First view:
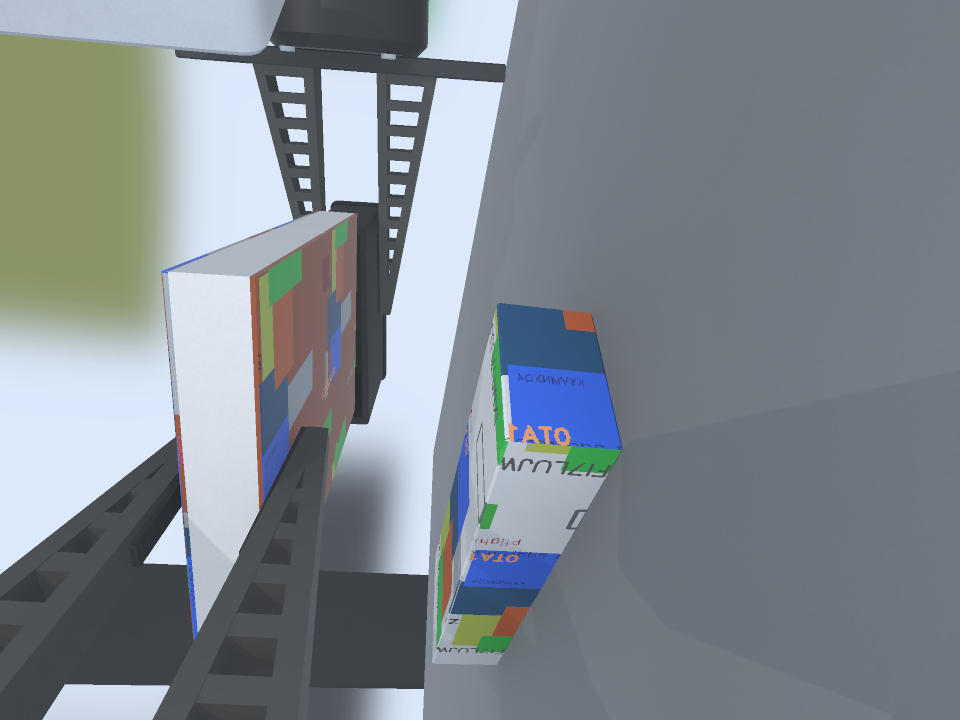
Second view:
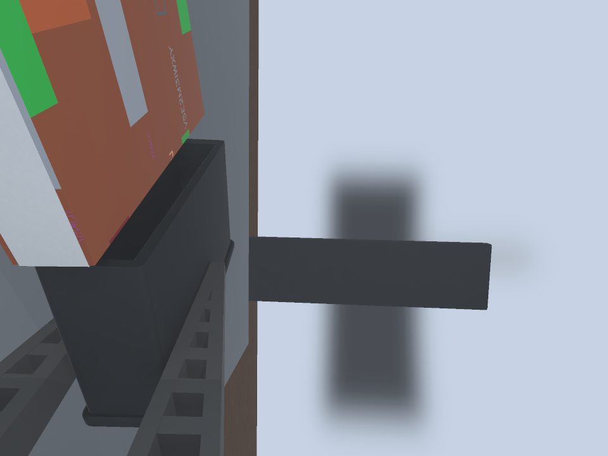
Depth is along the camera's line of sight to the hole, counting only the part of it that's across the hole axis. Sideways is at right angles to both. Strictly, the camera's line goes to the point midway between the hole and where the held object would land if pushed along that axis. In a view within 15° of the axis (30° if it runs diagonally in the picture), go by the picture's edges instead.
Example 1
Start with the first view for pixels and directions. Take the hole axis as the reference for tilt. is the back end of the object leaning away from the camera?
no
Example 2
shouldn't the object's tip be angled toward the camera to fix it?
yes
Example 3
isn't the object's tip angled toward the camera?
no
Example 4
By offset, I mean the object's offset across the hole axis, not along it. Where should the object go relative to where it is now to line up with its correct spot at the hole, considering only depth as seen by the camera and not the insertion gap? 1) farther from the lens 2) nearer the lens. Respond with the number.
1
